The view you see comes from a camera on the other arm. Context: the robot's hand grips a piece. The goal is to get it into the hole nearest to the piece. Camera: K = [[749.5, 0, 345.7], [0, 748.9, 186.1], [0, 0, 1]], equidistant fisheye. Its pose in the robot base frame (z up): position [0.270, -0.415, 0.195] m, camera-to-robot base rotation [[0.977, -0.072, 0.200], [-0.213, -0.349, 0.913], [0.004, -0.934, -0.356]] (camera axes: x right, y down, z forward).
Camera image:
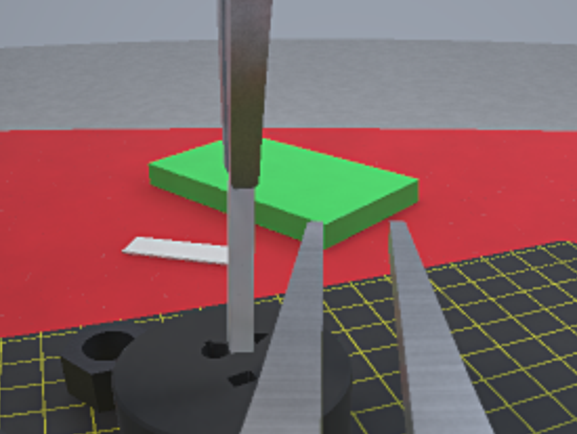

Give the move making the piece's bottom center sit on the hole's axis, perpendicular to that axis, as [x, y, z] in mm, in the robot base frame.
[-0.4, 0.7, 0.0]
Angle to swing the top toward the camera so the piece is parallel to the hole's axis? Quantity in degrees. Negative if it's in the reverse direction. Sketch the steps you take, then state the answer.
If it were straight, the piece would be seen about 57° from end-on
It's seen about 69° from end-on
Its top leans 69 - 57 = 12° away from the camera, so its bottom points toward the camera
So: 12
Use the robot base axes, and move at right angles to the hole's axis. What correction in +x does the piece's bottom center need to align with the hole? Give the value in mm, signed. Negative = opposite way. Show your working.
Move right ≈ -0.5 mm, along [1.00, -0.05, 0.00]
Move away from the camera ≈ 0.7 mm, along [0.05, 1.00, 0.00]
x: -0.5 × 1.0 + 0.7 × 0.05 = -0.5 mm
So: -0.5
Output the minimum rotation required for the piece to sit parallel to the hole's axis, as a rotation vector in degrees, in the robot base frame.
[12, -4, 0]
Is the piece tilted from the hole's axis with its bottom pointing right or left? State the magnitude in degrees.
4° left
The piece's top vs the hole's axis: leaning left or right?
right
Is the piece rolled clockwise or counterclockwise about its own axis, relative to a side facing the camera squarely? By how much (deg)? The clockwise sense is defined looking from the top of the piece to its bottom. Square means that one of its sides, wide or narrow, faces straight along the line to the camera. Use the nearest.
Can't tell exactly from this view: somewhere between 16° clockwise and 21° counterclockwise. I'd look again from closer, or from another side.
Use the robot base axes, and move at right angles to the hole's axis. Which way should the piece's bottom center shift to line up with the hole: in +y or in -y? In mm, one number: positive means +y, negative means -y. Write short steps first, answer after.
Move right ≈ -0.5 mm, along [1.00, -0.05, 0.00]
Move away from the camera ≈ 0.7 mm, along [0.05, 1.00, 0.00]
y: -0.5 × -0.05 + 0.7 × 1.0 = 0.7 mm
So: 0.7
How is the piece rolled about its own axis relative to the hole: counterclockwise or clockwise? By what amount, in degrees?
Can't tell exactly from this view: probably between 41° clockwise and 5° clockwise. I'd look again from closer, or from another side.
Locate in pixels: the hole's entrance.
x=242, y=378
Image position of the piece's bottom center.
x=241, y=349
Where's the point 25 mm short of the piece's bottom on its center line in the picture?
x=240, y=281
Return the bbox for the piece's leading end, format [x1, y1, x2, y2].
[228, 345, 254, 352]
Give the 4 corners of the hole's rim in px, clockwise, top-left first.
x=225, y=377, x=249, y=369, x=258, y=378, x=234, y=387
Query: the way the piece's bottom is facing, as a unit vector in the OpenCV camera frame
[-0.03, 0.99, 0.15]
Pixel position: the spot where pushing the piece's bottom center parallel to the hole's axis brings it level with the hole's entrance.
x=243, y=379
